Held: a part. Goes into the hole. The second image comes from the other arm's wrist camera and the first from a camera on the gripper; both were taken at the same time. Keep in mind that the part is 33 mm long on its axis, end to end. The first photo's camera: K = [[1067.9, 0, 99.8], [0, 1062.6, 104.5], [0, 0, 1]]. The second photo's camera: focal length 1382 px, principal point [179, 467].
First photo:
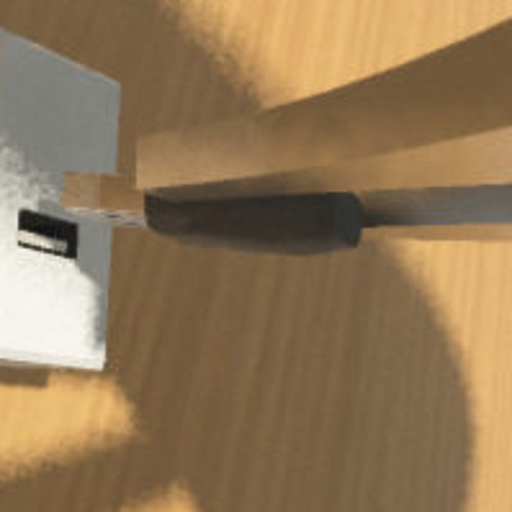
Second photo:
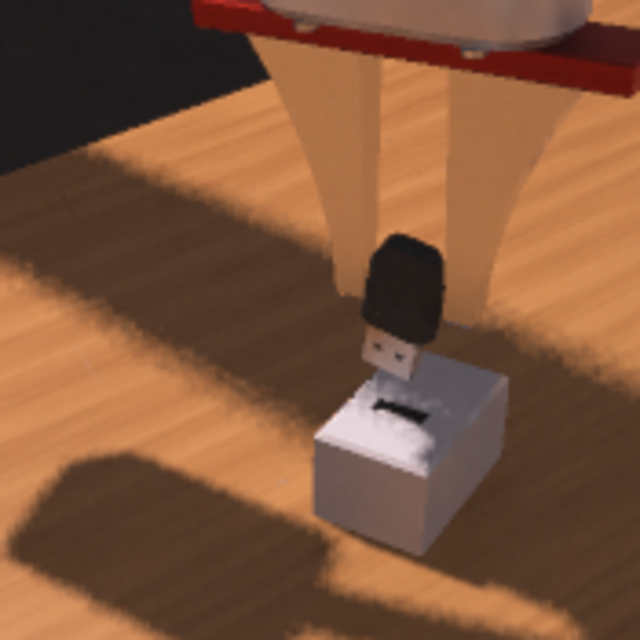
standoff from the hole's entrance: 9.2 mm

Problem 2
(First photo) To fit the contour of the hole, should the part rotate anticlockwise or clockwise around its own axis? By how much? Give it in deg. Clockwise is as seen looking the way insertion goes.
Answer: anticlockwise, 1 deg
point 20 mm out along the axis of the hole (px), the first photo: [176, 227]
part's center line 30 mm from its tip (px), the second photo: [411, 260]

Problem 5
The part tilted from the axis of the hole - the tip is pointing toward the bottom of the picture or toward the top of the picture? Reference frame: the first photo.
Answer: up

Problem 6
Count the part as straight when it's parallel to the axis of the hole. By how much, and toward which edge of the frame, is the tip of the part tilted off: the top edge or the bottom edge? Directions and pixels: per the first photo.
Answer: 7° toward the top edge
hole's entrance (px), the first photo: [48, 234]
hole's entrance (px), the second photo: [399, 412]
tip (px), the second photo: [389, 364]

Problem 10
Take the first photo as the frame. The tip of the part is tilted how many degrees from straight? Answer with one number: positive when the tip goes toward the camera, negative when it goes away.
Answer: +9°

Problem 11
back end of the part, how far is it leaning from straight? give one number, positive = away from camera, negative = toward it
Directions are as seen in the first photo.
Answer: +9°
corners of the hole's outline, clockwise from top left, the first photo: [19, 207], [79, 224], [76, 260], [15, 246]
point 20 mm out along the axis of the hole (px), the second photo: [403, 336]

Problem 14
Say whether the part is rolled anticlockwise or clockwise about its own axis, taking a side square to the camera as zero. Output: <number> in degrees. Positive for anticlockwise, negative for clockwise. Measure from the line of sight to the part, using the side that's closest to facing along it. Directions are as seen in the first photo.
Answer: -10
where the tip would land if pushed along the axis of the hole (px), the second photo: [388, 398]
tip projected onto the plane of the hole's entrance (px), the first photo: [28, 204]
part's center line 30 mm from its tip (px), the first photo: [320, 215]

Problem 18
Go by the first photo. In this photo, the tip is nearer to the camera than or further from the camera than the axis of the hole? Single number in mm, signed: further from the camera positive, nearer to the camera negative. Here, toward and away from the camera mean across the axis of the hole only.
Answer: -3.8
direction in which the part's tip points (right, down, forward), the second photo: [-0.03, 0.66, 0.75]
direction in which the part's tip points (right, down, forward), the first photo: [-0.88, -0.02, 0.47]
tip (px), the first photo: [84, 199]

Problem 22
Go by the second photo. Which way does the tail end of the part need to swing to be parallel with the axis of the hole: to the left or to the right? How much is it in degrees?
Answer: left, 7 deg
